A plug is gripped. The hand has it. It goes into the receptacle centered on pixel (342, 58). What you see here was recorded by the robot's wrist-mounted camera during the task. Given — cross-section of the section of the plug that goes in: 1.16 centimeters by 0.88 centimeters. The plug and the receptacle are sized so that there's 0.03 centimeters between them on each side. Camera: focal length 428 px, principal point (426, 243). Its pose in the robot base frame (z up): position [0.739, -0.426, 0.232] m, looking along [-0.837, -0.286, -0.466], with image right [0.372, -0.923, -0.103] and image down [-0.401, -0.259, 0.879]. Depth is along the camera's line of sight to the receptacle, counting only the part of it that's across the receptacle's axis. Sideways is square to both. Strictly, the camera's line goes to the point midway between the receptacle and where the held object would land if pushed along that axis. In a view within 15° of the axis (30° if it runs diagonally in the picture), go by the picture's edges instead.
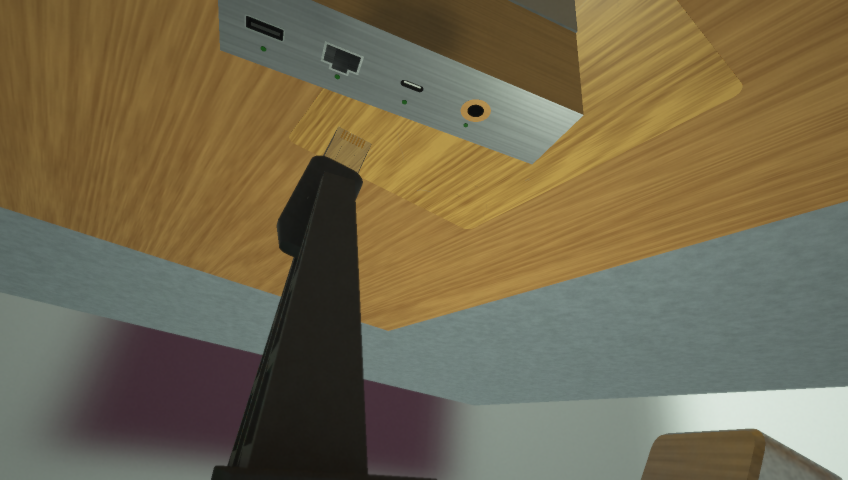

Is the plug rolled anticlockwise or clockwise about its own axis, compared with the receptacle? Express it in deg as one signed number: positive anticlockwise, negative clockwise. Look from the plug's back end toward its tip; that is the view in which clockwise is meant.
-2.6
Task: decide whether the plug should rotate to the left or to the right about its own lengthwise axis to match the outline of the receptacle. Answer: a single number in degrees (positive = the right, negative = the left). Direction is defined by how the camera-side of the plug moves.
-2.6
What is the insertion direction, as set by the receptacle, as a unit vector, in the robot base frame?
[0.00, 0.00, -1.00]
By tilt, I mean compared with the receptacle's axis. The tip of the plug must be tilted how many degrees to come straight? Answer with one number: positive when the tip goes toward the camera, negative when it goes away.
+2.5°
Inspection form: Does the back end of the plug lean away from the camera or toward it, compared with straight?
The back end leans 2.5° toward the camera.
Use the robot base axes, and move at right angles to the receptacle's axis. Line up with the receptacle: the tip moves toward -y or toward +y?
+y
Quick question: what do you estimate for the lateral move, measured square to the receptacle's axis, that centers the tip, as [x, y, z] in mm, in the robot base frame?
[-0.6, 10.1, 0.0]
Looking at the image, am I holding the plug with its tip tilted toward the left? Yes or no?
No
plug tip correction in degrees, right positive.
-9.4
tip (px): (352, 140)
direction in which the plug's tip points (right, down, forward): [0.24, -0.81, 0.54]
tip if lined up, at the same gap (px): (321, 131)
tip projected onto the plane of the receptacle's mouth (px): (369, 68)
